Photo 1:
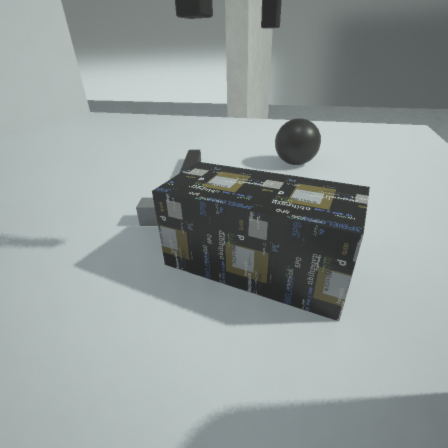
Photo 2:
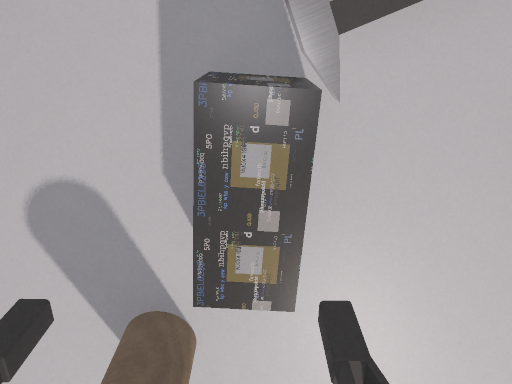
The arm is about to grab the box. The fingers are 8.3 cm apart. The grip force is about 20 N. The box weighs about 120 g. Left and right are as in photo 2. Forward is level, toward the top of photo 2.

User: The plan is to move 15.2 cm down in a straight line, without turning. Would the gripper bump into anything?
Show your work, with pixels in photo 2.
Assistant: Path of the gripper's tip: [185, 310] to [224, 164]
Height above the table: 15.1 cm to -0.1 cm
After 8.9 cm, a finger hits the box at [295, 194].
Answer: Yes
